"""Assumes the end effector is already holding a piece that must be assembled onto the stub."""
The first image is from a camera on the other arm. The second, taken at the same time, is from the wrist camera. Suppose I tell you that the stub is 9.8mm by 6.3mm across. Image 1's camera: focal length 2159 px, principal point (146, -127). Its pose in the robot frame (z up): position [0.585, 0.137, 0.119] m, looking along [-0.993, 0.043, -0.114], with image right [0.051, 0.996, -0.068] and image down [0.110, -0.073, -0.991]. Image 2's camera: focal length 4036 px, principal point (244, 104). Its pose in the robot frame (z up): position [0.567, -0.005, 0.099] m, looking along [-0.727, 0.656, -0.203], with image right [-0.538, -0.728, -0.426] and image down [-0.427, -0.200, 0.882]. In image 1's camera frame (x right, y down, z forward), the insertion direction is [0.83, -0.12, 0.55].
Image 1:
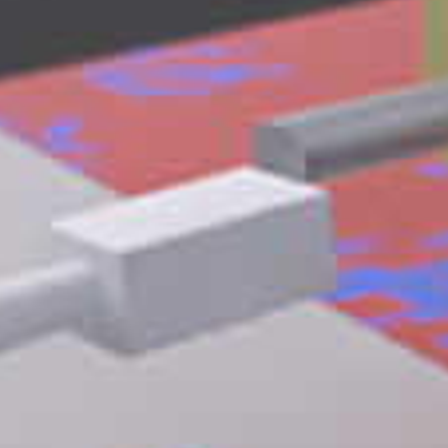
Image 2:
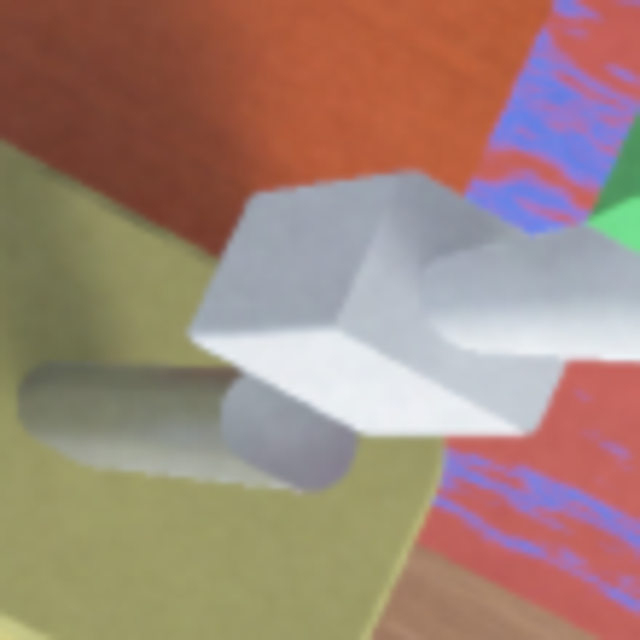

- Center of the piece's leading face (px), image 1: (290, 228)
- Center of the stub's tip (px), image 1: (276, 154)
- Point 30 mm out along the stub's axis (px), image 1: (24, 214)
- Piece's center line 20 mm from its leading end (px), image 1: (128, 277)
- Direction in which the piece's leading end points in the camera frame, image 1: [0.82, -0.15, 0.55]
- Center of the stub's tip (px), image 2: (288, 430)
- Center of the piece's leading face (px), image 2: (310, 313)
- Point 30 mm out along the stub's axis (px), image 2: (477, 444)
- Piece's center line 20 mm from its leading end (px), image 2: (436, 304)
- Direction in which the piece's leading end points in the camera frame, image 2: [-0.36, 0.08, 0.93]
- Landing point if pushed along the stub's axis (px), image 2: (309, 313)
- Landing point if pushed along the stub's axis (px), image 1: (293, 227)
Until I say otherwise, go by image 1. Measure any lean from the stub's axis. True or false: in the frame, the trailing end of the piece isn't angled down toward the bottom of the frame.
False
